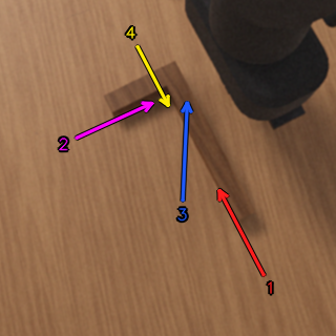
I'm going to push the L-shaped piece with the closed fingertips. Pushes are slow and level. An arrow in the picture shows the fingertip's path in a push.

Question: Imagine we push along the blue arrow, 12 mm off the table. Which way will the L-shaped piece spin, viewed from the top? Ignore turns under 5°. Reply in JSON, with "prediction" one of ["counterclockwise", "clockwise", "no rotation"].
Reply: {"prediction": "no rotation"}

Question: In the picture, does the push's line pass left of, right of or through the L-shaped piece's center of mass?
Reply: Through it

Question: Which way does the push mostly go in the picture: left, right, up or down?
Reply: up

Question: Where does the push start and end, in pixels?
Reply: From (182, 200) to (187, 103)
